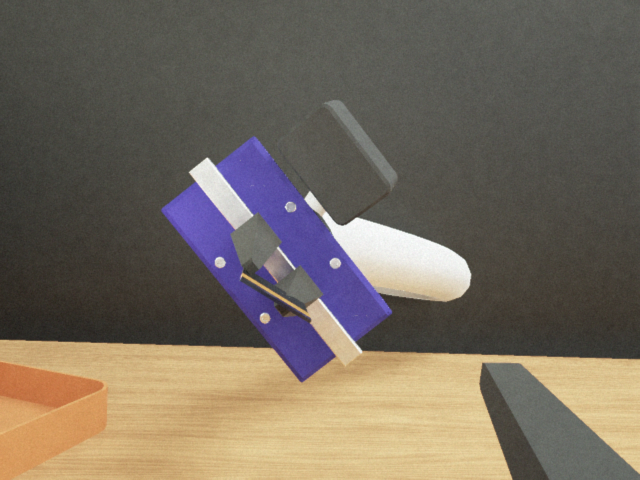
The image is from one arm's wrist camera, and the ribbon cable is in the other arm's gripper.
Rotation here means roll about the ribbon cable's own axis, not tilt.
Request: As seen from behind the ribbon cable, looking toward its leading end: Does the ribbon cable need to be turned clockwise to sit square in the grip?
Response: no

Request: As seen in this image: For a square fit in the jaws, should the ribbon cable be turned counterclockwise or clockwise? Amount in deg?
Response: 19.3° clockwise

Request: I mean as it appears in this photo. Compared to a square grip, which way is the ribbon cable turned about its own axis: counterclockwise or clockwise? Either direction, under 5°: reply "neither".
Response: counterclockwise

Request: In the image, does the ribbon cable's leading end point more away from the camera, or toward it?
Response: toward
